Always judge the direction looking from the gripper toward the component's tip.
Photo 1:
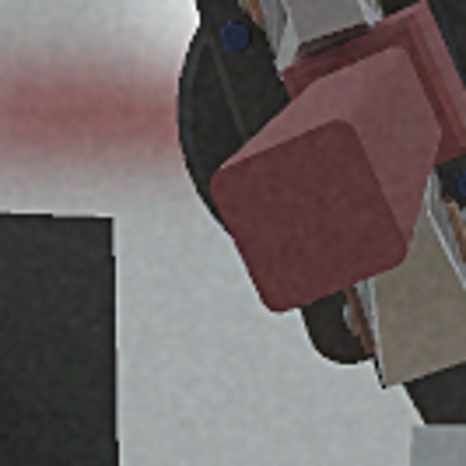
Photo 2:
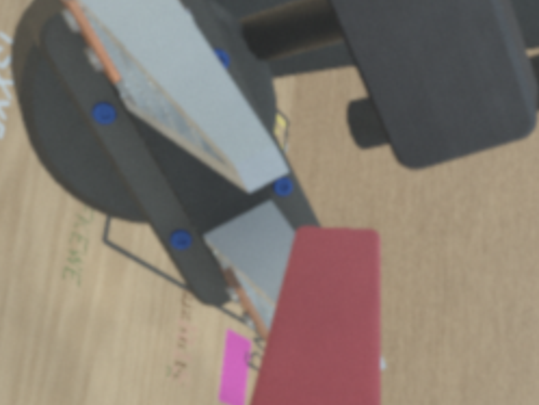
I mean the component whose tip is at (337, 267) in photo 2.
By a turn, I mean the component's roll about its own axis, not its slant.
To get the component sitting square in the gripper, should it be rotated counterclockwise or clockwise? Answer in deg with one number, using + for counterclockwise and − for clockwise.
+5

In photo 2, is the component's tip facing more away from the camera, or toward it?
Away
